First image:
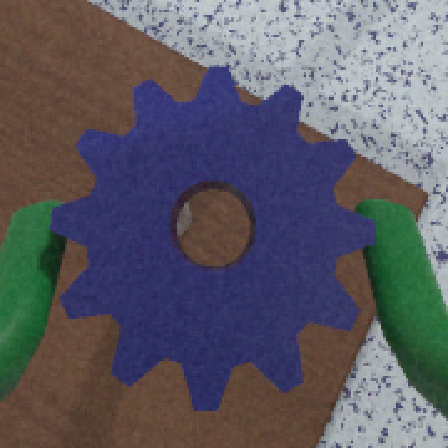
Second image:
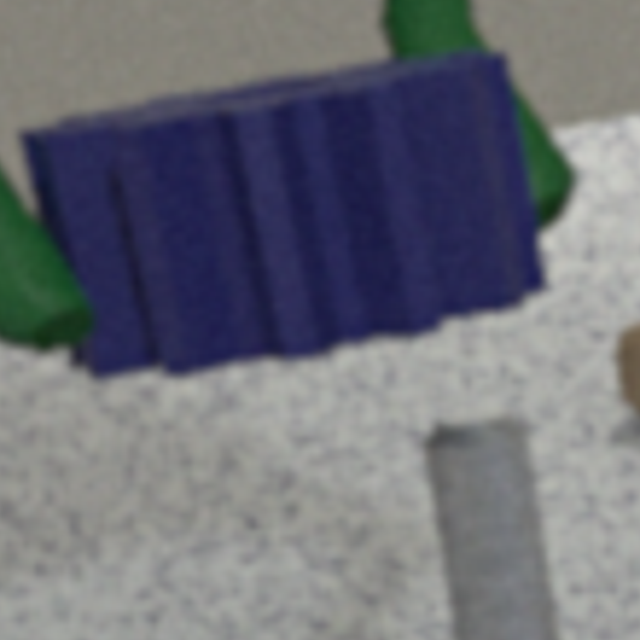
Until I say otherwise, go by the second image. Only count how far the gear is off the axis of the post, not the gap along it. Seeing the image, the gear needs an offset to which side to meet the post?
The right
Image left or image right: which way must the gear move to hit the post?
Image right
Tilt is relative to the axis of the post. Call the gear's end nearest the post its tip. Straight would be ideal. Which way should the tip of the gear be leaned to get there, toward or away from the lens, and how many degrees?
Away from the lens, 3°
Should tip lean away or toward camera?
away
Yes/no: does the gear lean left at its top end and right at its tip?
yes
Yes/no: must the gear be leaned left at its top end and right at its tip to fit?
no
